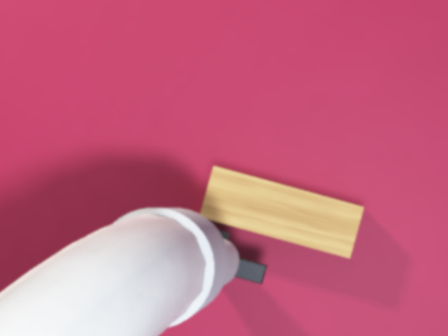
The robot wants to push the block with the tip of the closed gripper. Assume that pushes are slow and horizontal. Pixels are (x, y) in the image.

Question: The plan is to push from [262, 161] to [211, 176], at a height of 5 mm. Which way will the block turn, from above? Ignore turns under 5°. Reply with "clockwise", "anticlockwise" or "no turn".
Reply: anticlockwise
